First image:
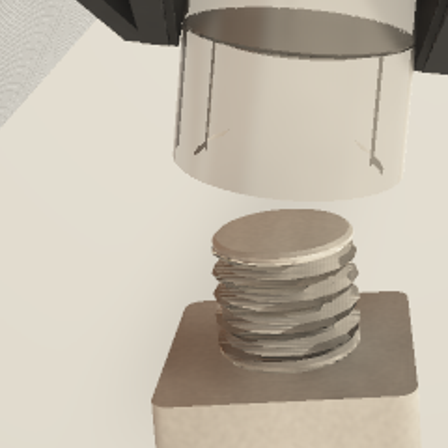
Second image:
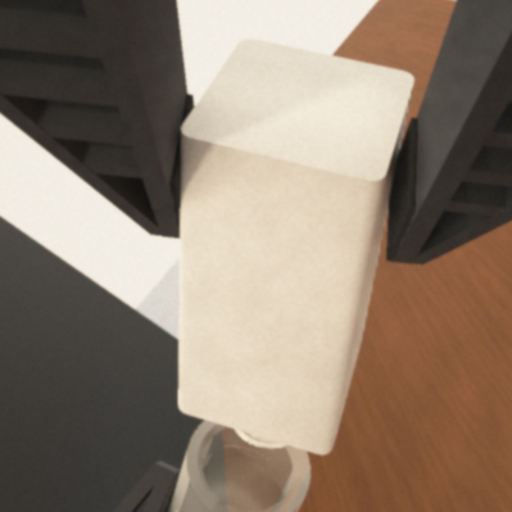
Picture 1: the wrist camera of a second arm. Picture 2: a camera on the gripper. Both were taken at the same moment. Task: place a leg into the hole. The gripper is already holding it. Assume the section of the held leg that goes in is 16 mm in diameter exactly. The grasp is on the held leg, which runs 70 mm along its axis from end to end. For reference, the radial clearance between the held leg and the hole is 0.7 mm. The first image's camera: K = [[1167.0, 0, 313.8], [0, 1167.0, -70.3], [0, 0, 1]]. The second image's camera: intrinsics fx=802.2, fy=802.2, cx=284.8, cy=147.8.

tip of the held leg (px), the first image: [282, 229]
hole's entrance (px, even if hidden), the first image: [288, 160]
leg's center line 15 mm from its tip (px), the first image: [292, 363]
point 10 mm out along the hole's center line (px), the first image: [280, 253]
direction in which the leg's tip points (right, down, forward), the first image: [-0.07, -0.99, -0.07]
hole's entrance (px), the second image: [249, 463]
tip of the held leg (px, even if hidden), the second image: [269, 412]
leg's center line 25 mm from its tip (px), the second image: [279, 323]
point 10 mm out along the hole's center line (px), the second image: [260, 433]
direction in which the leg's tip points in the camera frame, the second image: [-0.08, 0.79, 0.61]
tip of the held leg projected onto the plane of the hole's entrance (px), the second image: [258, 440]
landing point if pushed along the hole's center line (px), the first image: [289, 145]

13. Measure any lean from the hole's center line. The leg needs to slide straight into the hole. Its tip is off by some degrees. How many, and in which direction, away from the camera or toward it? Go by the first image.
2.5 degrees, away from the camera.

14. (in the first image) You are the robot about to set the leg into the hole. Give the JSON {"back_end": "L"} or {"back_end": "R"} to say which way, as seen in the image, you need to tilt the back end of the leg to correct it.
{"back_end": "L"}

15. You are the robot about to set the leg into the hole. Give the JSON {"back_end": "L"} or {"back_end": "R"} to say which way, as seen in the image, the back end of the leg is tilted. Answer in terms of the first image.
{"back_end": "R"}

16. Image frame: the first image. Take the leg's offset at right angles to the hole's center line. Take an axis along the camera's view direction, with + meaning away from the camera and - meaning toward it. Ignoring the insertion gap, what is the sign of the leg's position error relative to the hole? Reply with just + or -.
+
